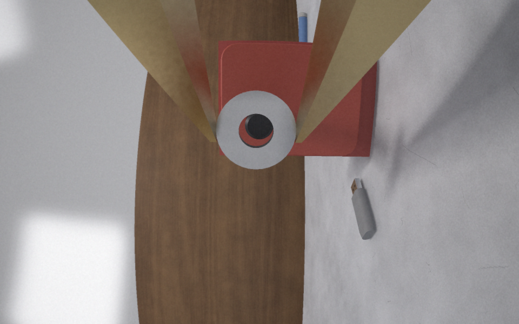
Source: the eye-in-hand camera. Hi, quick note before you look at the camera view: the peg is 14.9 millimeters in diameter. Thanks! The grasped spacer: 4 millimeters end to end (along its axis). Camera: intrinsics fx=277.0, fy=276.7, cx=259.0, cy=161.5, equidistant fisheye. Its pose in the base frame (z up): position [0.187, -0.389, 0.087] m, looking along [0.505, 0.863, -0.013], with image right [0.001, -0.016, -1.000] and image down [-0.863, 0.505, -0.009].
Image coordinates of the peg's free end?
[259, 125]
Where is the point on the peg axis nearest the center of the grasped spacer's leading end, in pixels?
[259, 129]
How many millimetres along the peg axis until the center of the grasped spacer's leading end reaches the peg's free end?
Can't tell exactly when looking along the axis: about 7 to 22 mm. A side view would settle it.
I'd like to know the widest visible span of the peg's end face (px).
24 px
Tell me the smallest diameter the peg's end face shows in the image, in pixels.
23 px
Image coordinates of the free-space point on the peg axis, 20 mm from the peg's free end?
[259, 133]
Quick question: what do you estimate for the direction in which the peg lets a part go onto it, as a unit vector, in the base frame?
[0.74, 0.67, 0.00]
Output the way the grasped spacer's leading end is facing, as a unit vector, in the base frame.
[0.74, 0.67, 0.00]
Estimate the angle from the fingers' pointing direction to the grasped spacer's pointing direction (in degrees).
38°
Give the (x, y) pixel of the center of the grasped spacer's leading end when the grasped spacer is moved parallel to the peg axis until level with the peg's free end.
[256, 126]
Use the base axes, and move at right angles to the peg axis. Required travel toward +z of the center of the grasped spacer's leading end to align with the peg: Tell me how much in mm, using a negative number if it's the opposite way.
-2
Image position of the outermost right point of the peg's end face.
[271, 125]
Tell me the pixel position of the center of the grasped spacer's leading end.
[256, 129]
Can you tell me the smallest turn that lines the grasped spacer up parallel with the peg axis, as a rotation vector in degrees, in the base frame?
[0, 0, 0]
